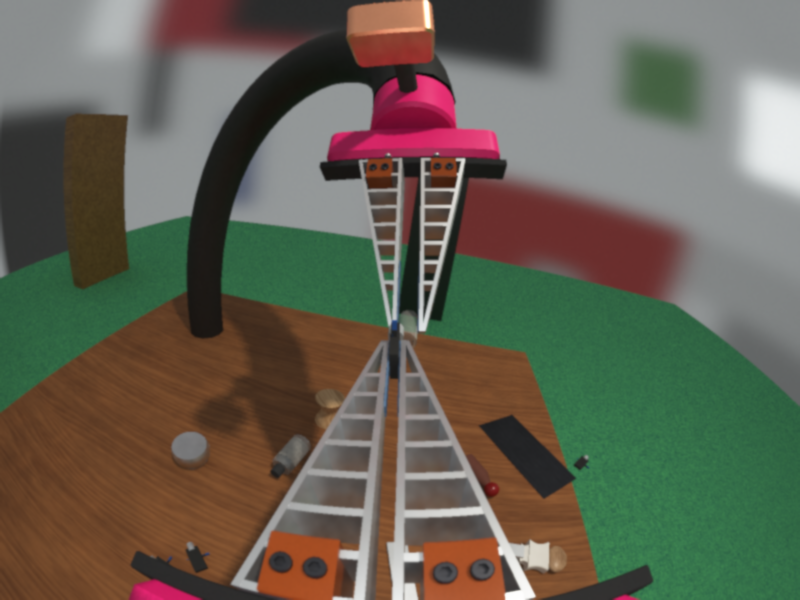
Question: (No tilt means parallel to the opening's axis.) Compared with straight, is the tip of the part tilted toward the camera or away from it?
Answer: The tip is tilted 2.6° toward the camera.

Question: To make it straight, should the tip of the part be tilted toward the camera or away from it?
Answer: The tip should be tilted 2.6° away from the camera.

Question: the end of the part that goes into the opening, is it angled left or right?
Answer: left

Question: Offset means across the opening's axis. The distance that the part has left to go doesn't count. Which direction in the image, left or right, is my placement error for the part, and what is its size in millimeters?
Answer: Left, 6 mm

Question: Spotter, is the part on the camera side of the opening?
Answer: Yes

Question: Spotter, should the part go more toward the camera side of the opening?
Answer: No
